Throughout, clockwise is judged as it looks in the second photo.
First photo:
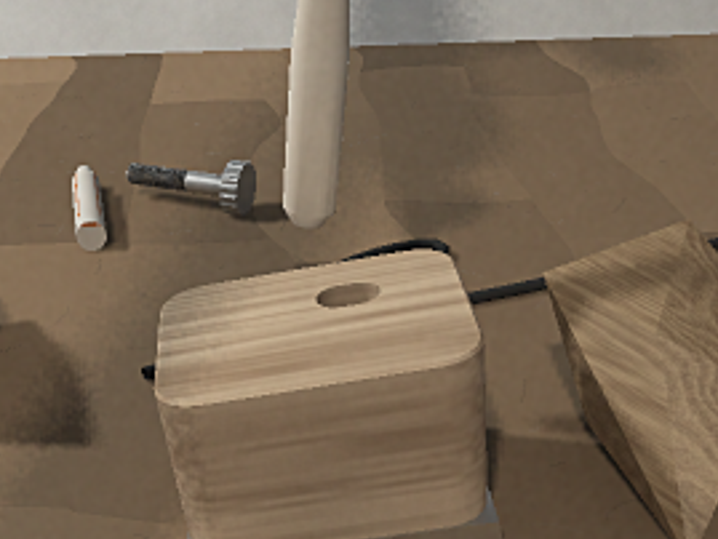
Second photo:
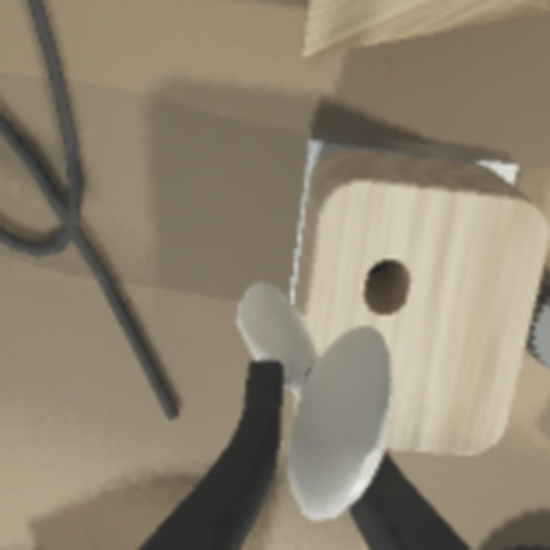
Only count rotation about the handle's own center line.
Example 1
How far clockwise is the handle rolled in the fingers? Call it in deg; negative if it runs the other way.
24

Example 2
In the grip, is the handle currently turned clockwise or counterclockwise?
clockwise
